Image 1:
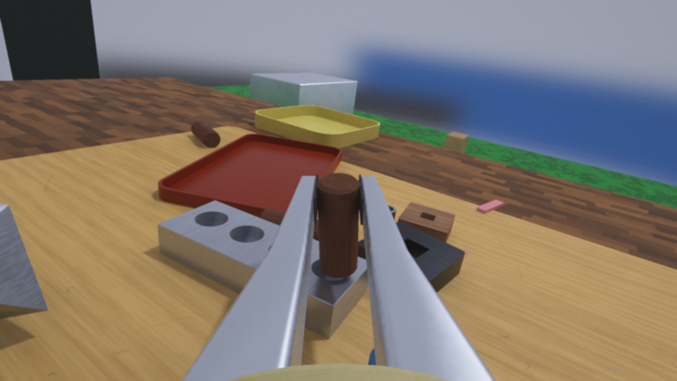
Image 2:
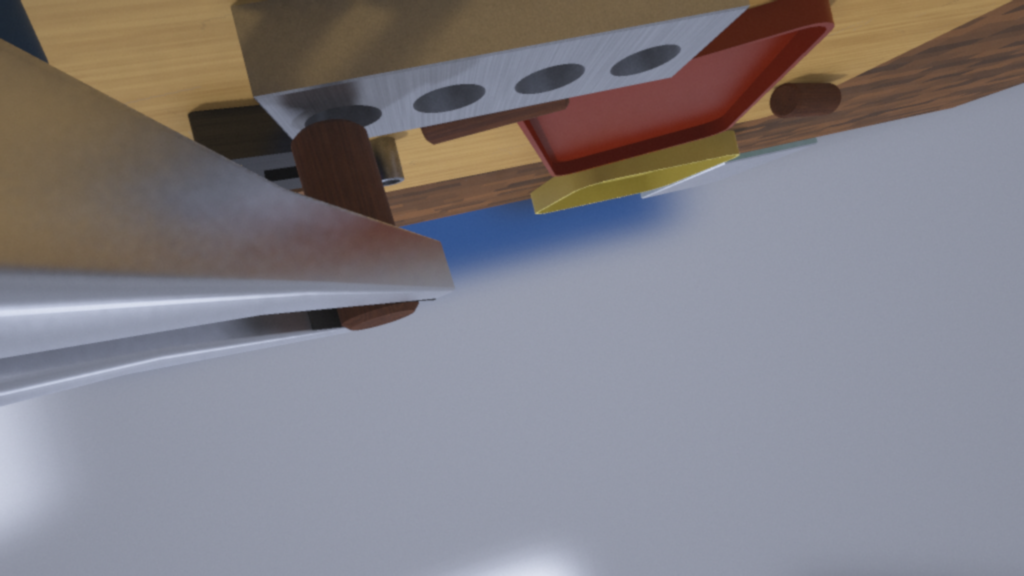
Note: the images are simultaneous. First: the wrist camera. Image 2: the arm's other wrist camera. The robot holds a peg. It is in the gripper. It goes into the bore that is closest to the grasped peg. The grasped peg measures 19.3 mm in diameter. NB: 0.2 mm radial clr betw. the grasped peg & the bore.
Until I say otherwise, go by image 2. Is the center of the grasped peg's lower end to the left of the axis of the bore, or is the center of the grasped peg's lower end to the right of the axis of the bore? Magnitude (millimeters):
Left, 4.8 mm
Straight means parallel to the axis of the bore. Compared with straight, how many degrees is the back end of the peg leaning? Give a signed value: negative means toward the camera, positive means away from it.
-9°
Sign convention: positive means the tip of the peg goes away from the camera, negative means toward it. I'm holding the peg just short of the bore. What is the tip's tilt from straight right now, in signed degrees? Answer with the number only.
9
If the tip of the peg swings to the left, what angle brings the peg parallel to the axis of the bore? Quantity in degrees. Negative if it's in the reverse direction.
-2
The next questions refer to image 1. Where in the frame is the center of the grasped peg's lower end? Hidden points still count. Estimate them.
(338, 267)
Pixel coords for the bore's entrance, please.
(330, 268)
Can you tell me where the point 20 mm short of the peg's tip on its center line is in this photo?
(338, 235)
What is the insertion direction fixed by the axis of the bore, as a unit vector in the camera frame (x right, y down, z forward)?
[-0.12, 0.92, 0.38]
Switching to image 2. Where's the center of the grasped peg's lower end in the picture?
(328, 135)
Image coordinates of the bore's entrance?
(344, 119)
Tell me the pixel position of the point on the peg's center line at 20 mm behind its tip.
(349, 207)
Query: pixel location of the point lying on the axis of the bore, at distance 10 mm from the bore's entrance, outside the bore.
(353, 157)
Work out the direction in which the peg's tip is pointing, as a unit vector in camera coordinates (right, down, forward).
[-0.31, -0.94, 0.12]
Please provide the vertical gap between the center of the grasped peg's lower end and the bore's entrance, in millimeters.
3.2 mm
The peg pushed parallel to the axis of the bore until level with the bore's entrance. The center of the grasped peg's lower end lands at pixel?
(325, 122)
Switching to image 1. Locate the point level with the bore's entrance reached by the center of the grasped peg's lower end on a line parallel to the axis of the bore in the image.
(337, 272)
